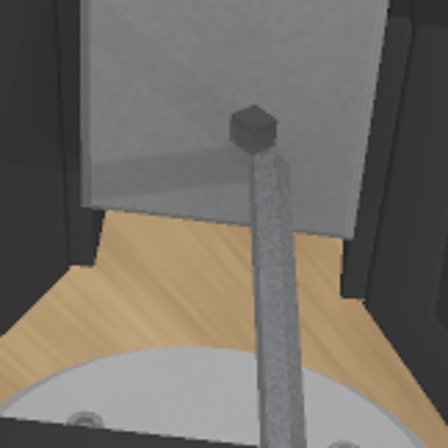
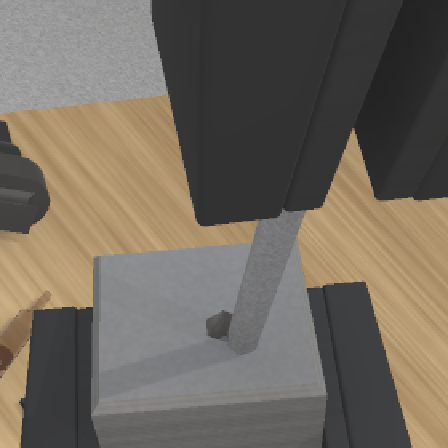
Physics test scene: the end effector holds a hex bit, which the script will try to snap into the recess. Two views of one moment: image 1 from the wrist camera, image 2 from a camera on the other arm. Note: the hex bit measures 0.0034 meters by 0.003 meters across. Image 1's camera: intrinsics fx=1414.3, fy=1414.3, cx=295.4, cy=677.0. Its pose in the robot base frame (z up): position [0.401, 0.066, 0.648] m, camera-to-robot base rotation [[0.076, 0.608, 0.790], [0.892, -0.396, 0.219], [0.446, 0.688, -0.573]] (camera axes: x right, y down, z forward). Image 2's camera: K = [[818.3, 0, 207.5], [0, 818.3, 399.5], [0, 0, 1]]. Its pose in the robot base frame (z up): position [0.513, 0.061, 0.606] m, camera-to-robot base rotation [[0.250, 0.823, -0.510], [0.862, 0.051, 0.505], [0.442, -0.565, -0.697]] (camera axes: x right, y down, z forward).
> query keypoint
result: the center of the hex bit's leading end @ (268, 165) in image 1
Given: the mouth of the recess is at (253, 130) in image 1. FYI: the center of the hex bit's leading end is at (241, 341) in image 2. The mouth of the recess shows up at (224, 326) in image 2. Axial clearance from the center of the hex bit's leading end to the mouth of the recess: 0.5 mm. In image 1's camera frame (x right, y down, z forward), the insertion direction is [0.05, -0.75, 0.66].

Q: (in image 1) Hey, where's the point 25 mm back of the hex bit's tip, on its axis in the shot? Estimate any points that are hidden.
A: (282, 419)
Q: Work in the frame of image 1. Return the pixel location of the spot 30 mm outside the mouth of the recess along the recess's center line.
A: (221, 353)
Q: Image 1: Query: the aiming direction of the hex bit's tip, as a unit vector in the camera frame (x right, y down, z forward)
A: [-0.05, -0.90, 0.43]
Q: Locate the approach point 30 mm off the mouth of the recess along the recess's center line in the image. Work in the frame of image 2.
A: (210, 59)
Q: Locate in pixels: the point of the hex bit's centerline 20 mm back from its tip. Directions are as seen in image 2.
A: (275, 234)
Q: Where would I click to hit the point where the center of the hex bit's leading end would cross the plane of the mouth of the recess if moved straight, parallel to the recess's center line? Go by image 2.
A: (241, 344)
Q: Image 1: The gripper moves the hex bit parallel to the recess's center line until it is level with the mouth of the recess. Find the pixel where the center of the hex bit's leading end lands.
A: (269, 162)
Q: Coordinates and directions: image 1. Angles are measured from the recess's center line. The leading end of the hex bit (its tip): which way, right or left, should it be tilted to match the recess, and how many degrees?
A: Right, 8°
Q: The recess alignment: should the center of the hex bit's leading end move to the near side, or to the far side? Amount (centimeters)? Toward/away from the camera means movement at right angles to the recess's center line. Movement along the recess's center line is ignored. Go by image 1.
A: near side, 0.25 cm
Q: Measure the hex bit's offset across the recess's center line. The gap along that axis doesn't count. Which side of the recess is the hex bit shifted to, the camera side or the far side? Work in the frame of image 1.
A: The far side, 2.5 mm.
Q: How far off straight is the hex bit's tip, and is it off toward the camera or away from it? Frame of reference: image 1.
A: 15°, toward the camera
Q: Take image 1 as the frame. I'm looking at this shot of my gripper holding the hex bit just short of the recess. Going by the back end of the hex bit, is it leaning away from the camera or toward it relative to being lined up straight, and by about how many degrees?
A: Away from the camera, 15°
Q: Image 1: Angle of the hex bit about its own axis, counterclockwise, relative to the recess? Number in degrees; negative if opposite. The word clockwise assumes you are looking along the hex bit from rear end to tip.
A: -12
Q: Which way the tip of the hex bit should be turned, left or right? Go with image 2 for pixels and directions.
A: It should be turned to the right.
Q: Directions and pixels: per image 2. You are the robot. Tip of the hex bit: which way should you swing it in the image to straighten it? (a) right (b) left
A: a
